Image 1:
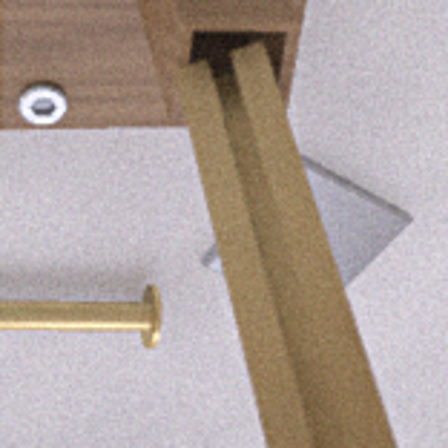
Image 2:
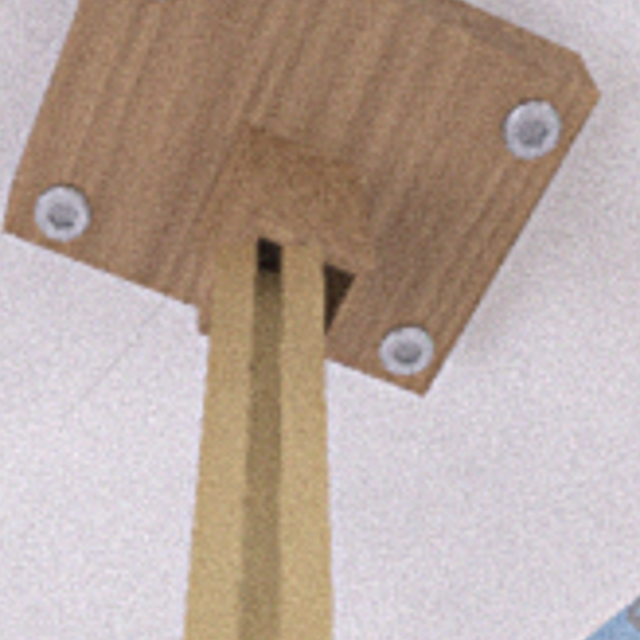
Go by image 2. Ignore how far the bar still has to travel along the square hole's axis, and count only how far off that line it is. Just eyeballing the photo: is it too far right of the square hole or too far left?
It's too far left.

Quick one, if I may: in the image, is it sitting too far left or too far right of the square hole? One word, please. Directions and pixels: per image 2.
left

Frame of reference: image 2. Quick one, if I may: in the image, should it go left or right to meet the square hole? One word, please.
right

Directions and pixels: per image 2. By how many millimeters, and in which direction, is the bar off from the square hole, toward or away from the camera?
1 mm toward the camera

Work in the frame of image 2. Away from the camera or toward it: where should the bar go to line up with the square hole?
Away from it

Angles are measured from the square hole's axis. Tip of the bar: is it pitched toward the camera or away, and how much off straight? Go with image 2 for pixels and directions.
Away, 2.0°

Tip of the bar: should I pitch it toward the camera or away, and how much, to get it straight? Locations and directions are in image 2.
Toward, 2.0°

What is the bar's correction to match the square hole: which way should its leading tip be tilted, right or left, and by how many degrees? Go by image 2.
Left, 2.4 degrees

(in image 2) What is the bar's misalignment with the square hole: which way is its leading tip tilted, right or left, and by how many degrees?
Right, 2.4 degrees

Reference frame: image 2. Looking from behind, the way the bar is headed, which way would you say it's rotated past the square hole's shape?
Counterclockwise.

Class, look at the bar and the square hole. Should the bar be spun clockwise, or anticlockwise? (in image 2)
clockwise

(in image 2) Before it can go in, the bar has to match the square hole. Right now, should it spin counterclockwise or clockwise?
clockwise
